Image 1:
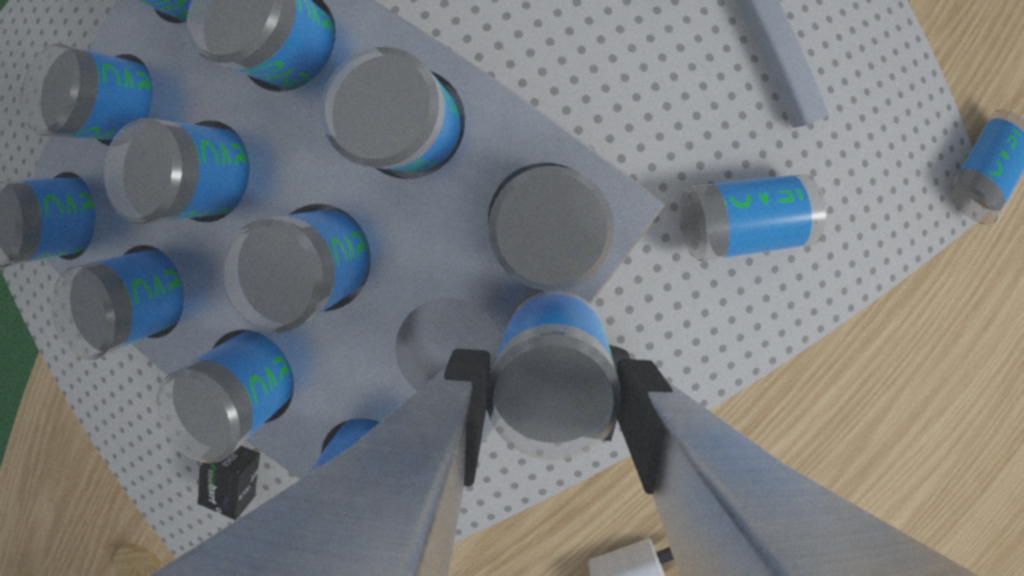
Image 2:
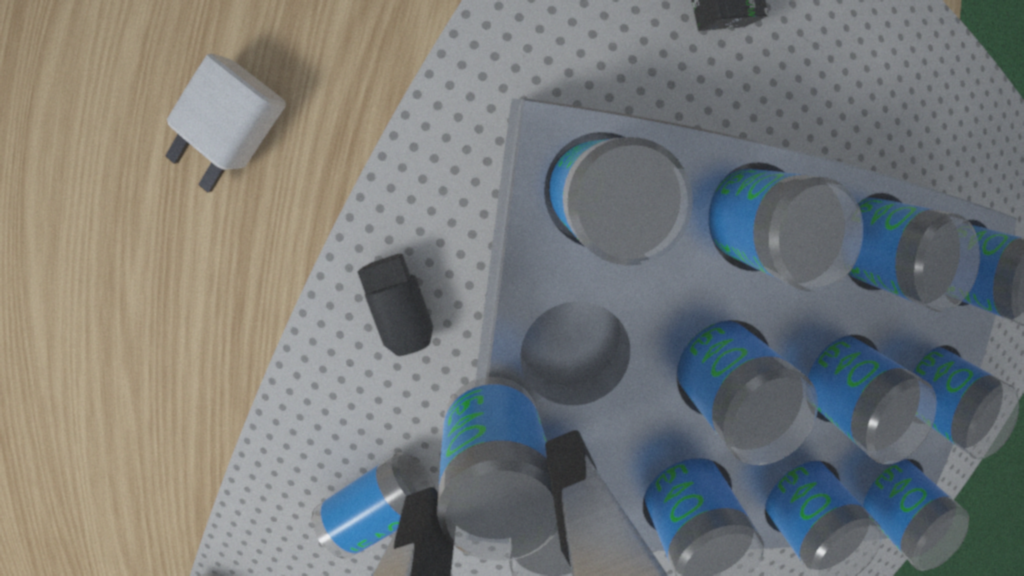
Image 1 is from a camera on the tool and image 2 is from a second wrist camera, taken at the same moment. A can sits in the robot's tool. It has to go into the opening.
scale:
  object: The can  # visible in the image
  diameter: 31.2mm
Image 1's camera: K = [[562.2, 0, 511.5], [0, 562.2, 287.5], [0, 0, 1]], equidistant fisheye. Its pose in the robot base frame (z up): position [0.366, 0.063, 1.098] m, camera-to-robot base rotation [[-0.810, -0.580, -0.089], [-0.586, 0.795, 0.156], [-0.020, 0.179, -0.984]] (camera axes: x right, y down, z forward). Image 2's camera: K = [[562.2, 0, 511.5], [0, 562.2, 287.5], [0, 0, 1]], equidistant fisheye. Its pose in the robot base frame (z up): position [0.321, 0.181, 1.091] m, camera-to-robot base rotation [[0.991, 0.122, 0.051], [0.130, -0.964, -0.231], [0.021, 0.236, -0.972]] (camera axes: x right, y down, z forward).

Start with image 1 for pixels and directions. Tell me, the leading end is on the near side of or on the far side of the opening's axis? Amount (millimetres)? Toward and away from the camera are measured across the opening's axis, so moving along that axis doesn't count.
Near side, 10.5 mm
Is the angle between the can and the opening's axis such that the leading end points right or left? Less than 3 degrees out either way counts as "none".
Right
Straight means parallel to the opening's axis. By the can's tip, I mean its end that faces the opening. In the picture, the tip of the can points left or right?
right
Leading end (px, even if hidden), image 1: [555, 336]
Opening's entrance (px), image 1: [448, 351]
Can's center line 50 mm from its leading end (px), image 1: [553, 390]
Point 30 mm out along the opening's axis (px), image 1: [435, 382]
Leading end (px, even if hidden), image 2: [490, 417]
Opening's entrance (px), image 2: [576, 355]
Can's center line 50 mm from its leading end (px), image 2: [499, 499]
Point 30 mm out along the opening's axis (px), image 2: [590, 393]
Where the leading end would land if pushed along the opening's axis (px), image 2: [491, 416]
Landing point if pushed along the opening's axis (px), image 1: [555, 335]
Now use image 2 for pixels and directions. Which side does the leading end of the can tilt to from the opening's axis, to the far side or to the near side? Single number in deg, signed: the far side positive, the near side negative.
+1
